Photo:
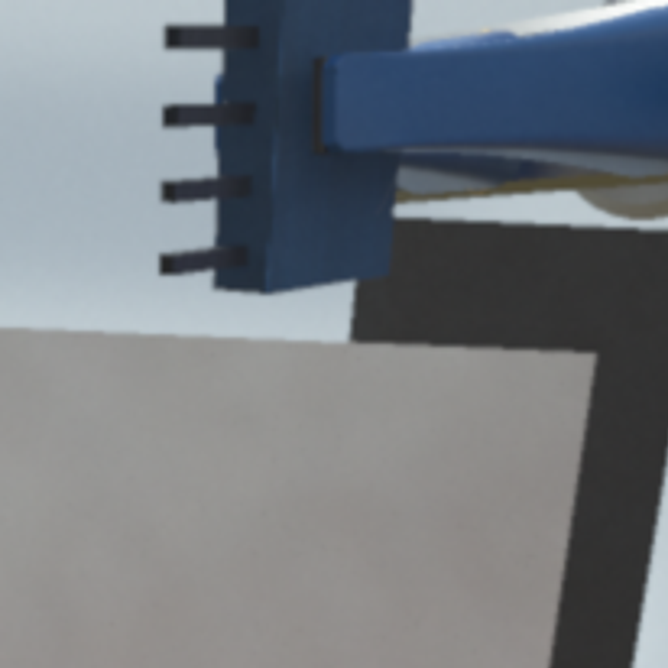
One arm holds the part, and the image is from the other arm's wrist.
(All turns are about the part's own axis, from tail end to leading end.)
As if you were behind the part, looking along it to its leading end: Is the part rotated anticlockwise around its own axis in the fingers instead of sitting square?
yes
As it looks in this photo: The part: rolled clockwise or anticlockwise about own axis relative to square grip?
clockwise
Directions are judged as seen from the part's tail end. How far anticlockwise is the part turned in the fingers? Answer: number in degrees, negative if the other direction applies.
5
